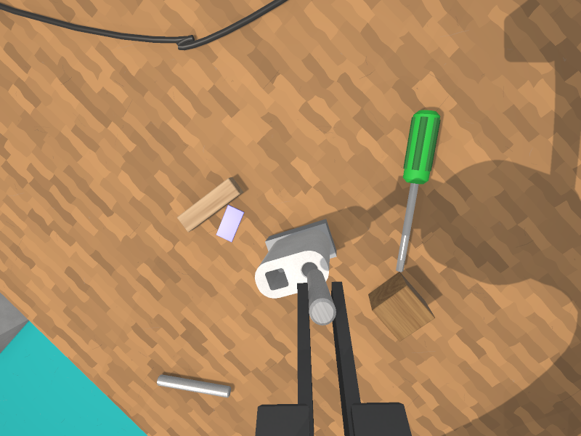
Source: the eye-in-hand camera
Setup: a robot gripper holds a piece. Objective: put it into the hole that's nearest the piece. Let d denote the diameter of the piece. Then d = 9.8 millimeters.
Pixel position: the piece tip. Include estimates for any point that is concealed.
(315, 277)
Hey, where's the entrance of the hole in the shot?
(309, 270)
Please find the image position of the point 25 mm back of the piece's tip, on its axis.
(317, 285)
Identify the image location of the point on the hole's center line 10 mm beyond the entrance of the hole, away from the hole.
(308, 276)
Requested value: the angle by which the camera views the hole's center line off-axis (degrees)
21
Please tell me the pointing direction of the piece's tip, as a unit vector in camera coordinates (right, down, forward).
[0.04, 0.02, 1.00]
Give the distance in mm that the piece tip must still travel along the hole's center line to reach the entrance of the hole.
14 mm
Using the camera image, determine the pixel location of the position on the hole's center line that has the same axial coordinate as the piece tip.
(308, 278)
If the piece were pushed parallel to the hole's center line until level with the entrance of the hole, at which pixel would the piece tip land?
(316, 268)
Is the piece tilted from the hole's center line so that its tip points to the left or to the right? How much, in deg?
3° left
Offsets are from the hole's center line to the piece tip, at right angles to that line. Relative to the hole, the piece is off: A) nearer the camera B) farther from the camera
A
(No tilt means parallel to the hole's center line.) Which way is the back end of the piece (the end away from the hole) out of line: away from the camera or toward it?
Toward it
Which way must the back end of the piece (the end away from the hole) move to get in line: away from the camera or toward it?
Away from the camera
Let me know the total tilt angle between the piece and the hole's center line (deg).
13
